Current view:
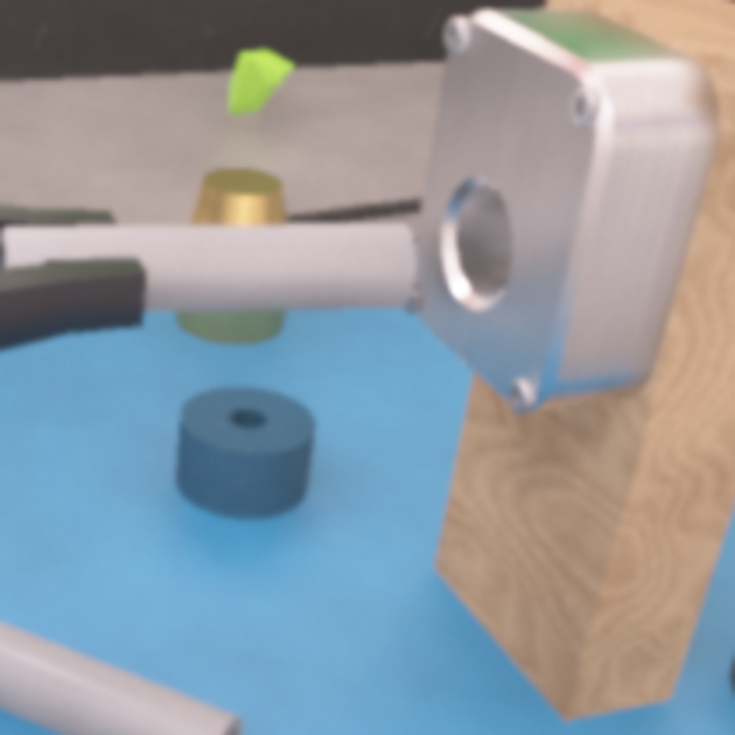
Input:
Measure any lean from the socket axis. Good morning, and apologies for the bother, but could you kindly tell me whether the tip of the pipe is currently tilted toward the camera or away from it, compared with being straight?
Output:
Toward
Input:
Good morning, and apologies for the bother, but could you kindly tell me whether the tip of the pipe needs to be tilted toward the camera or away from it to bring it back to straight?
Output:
Away
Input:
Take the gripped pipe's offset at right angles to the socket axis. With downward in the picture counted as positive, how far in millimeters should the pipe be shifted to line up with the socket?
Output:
-3.0 mm
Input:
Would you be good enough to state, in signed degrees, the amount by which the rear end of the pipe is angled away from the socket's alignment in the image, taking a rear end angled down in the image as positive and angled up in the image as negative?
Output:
-4.2°
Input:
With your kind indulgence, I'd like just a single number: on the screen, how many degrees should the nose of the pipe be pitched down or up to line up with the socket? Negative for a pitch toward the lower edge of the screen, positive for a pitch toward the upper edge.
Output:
+4.2°
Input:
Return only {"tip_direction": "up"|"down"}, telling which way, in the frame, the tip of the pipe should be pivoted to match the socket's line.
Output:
{"tip_direction": "up"}
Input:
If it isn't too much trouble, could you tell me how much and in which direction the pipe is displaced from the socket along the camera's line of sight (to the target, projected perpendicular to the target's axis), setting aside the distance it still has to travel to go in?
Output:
18.0 mm away from the camera
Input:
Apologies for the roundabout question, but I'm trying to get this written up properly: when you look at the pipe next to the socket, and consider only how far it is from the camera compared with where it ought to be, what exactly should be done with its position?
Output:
Move it closer to the camera
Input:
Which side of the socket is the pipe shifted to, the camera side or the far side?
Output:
The far side, 18.0 mm.
